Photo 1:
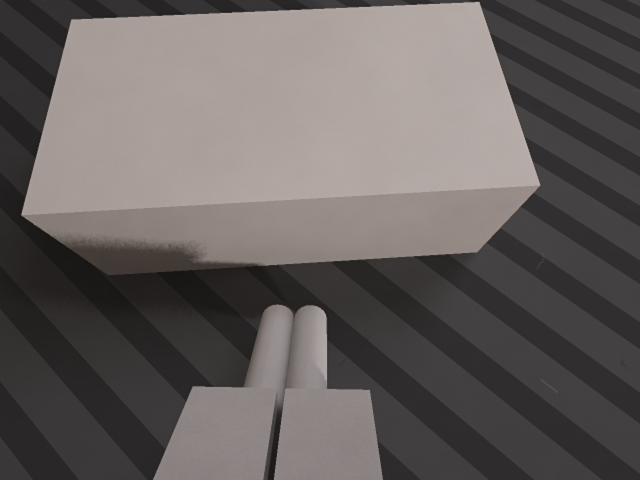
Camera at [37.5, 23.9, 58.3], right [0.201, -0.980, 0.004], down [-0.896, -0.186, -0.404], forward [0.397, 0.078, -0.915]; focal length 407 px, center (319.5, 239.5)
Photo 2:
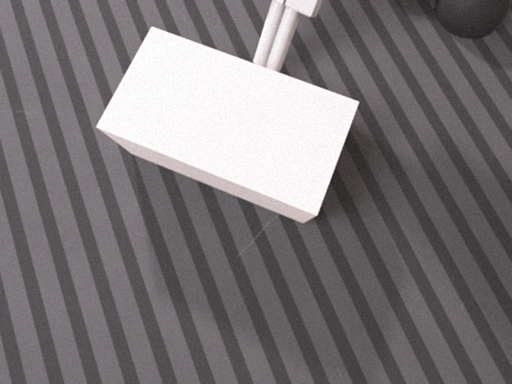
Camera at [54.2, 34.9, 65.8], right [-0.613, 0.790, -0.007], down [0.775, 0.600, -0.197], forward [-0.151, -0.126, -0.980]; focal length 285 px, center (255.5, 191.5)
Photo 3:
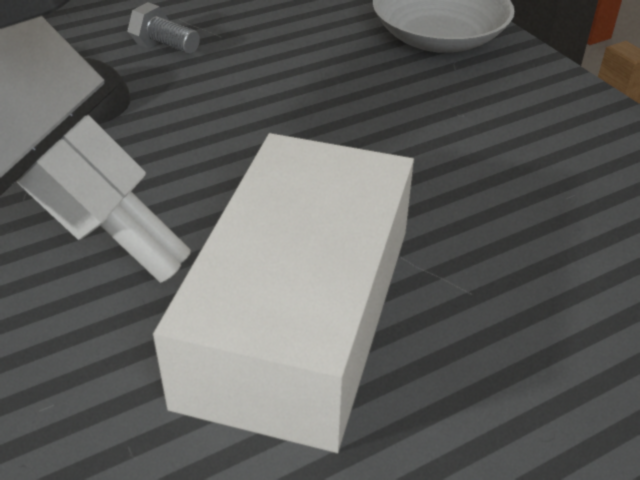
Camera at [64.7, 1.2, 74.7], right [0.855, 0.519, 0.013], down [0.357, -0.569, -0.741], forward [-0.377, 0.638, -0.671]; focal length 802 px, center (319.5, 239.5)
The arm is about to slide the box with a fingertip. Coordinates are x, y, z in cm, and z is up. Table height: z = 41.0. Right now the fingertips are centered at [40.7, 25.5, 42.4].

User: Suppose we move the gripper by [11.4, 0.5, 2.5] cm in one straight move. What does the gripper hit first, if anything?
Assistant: The box

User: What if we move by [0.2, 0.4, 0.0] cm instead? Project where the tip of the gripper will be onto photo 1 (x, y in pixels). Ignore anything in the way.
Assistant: [285, 316]

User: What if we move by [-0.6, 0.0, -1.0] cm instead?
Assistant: [292, 341]
